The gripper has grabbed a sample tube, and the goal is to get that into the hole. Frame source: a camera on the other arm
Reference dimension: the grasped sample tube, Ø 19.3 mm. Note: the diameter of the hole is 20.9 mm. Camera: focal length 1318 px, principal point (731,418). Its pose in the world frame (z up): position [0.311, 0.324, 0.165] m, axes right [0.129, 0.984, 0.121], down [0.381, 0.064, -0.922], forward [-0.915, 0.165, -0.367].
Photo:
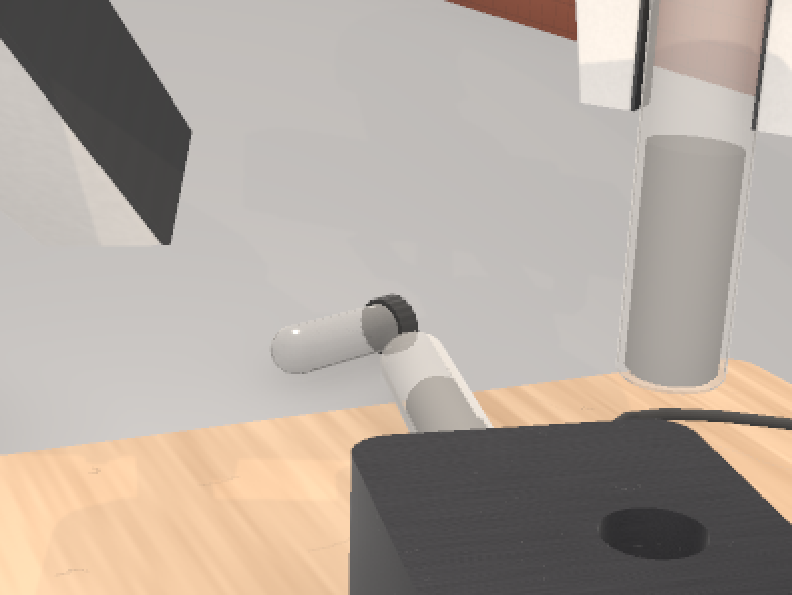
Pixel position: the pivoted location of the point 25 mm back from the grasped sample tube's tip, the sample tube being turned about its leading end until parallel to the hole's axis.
(685,237)

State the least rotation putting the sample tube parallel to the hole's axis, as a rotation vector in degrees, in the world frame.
[0, 0, 0]

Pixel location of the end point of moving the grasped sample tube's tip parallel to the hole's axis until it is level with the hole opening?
(652,534)

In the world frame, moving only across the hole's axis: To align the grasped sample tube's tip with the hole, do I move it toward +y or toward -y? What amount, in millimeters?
0 mm

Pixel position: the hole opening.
(653,532)

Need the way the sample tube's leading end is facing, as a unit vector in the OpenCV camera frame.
[-0.12, 0.92, 0.37]

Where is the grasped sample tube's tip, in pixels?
(670,376)

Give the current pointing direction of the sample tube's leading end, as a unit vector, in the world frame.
[0.00, 0.00, -1.00]

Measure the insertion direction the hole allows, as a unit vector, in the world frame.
[0.00, 0.00, -1.00]

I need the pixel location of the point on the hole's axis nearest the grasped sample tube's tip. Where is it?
(671,374)

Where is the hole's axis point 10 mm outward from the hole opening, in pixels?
(659,483)

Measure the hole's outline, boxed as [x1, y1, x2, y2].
[597, 507, 709, 559]
